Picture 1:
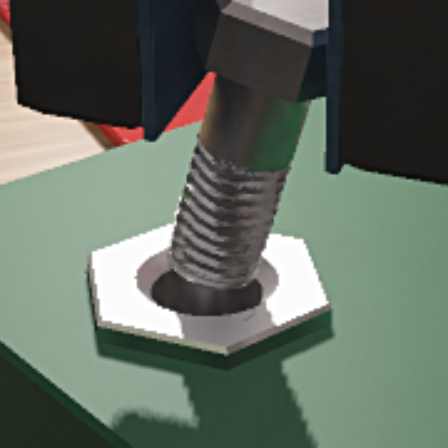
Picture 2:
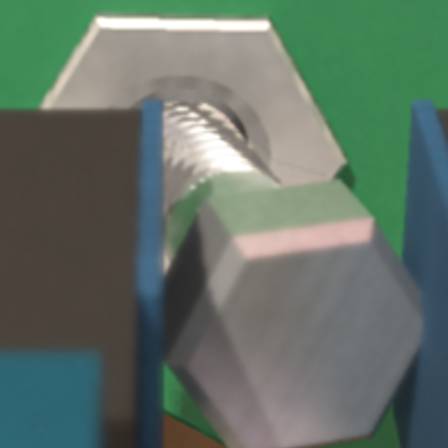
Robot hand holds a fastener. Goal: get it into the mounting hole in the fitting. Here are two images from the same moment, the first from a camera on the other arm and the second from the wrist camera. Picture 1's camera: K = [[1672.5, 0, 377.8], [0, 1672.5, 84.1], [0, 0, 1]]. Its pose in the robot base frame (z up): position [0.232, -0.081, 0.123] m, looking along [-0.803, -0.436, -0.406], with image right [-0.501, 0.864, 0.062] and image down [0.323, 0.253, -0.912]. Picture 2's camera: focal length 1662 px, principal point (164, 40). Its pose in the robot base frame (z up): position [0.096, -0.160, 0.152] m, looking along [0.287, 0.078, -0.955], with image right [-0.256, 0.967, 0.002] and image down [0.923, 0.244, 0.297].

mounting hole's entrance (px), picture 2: (180, 162)
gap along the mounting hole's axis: 0.10 cm
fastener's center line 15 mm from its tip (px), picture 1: (256, 111)
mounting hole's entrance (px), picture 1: (207, 277)
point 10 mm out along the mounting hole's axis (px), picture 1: (210, 169)
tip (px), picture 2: (180, 155)
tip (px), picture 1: (211, 262)
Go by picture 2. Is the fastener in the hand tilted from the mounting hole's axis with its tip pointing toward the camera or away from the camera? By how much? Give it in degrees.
1.4° toward
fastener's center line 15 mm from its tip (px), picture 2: (246, 254)
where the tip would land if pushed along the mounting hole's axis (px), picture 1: (211, 273)
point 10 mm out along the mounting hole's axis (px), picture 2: (181, 224)
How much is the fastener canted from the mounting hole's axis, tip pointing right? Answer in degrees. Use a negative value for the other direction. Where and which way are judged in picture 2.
-13.6
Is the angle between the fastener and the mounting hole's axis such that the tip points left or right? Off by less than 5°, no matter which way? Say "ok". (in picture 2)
left
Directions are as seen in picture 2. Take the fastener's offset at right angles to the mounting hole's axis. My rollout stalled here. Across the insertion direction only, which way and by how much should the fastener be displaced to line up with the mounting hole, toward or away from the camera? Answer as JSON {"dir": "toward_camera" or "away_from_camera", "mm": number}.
{"dir": "away_from_camera", "mm": 0.8}
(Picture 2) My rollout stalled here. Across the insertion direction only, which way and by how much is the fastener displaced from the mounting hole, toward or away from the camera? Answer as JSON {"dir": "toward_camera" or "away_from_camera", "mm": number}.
{"dir": "toward_camera", "mm": 0.8}
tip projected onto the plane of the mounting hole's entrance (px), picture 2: (180, 150)
